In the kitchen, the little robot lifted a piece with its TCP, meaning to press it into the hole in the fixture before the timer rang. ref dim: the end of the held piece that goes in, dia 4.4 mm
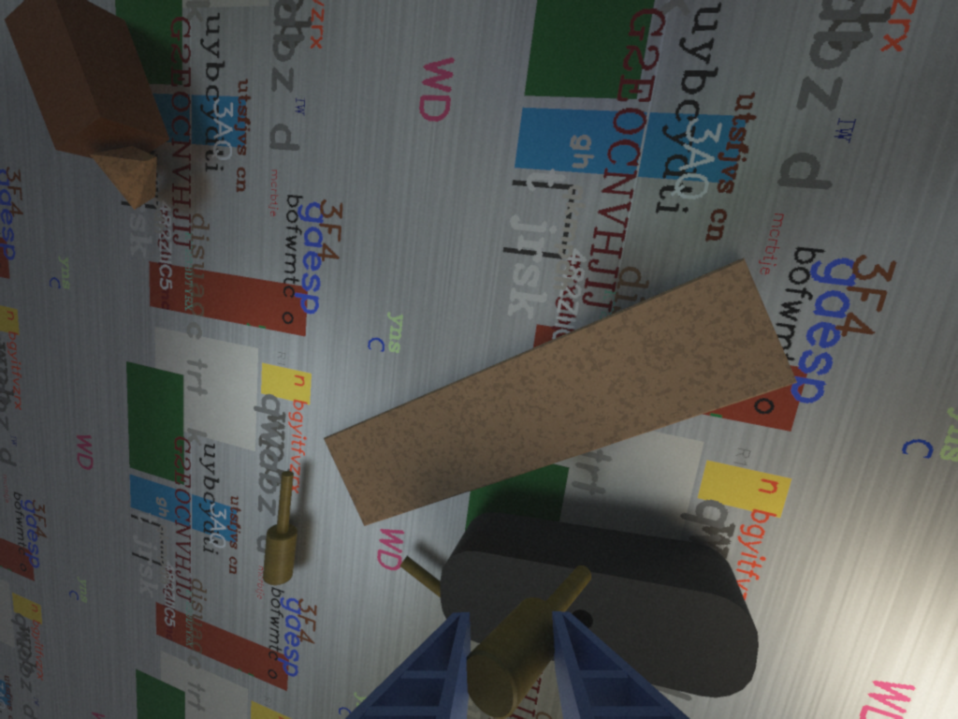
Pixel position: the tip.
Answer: (583, 573)
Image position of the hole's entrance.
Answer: (582, 619)
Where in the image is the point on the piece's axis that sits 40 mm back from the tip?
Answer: (503, 667)
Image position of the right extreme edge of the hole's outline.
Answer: (593, 622)
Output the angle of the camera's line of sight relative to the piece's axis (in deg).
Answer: 33 degrees
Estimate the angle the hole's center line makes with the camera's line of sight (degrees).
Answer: 39 degrees
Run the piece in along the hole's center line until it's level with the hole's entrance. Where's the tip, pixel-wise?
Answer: (585, 554)
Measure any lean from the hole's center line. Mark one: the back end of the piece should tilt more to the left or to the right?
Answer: right
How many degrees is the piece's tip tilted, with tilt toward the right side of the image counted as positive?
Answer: 17°
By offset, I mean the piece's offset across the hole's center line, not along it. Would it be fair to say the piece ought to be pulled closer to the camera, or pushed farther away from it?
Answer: pushed
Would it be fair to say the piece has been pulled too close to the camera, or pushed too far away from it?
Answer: pulled
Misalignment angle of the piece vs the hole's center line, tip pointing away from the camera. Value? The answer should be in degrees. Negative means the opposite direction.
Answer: +6
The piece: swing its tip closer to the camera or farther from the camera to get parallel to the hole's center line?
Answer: closer
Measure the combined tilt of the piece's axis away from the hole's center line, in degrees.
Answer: 18 degrees
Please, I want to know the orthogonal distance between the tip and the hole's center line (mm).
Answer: 19.8 mm
